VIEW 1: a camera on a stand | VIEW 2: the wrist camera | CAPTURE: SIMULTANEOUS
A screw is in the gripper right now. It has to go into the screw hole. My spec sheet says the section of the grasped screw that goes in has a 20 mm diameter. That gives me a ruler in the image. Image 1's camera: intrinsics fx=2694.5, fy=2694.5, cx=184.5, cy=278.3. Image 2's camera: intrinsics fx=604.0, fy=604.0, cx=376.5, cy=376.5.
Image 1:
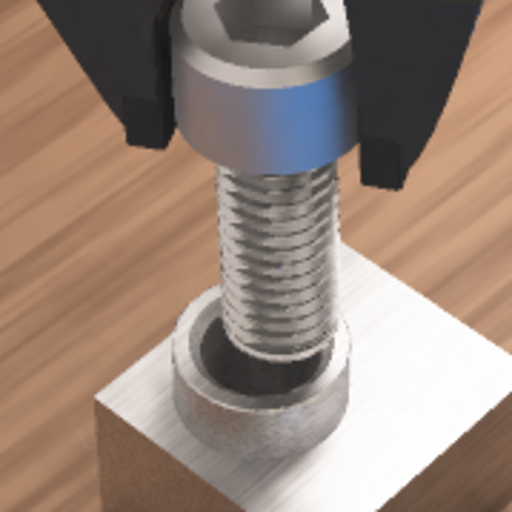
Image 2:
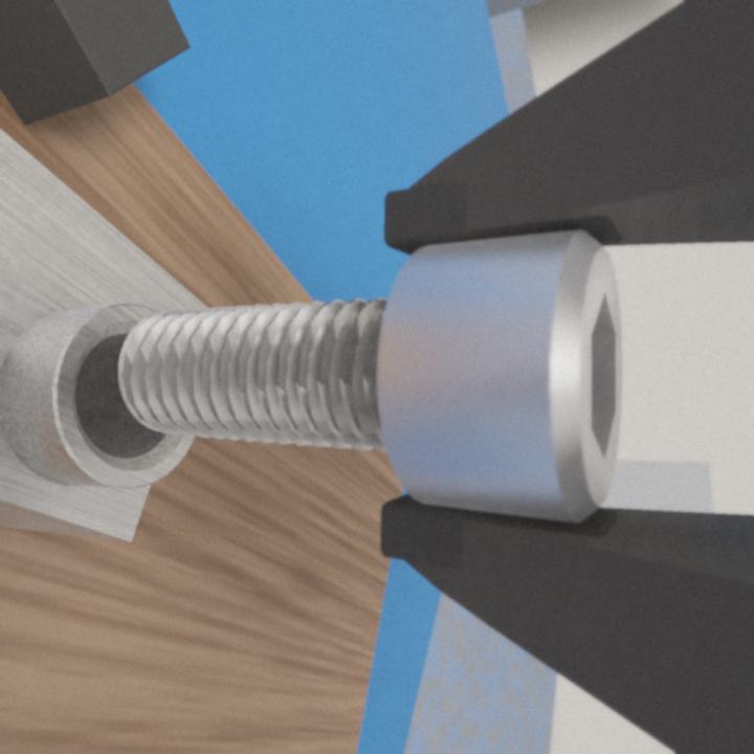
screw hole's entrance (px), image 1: (261, 341)
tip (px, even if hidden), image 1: (281, 322)
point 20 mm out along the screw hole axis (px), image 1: (261, 262)
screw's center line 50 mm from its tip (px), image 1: (274, 95)
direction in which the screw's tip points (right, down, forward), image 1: [0.05, 0.71, 0.70]
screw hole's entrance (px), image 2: (139, 395)
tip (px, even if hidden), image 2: (167, 372)
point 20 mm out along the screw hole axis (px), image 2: (235, 392)
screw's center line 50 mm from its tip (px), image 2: (459, 375)
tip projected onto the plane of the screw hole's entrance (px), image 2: (139, 373)
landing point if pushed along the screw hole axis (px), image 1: (281, 346)
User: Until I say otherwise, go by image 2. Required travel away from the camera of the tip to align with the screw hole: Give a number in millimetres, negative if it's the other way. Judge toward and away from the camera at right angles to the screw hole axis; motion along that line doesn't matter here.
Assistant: -0.3
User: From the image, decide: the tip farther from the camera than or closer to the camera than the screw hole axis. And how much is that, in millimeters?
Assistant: farther, 0.3 mm
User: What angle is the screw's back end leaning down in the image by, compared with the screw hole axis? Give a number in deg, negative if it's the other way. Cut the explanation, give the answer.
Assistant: 3
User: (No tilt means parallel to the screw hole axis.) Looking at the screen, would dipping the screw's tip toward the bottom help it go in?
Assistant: Yes
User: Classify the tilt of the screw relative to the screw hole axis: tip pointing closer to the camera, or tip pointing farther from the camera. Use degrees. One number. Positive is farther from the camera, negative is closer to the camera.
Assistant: 3
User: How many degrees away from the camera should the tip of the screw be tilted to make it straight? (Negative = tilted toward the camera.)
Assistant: -3°
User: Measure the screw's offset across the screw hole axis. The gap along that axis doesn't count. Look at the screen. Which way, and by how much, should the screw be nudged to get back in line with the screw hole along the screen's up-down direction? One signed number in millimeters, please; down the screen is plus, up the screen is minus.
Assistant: +3.6 mm
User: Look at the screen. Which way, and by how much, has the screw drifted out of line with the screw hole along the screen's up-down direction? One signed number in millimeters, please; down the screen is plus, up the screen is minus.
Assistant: -3.6 mm
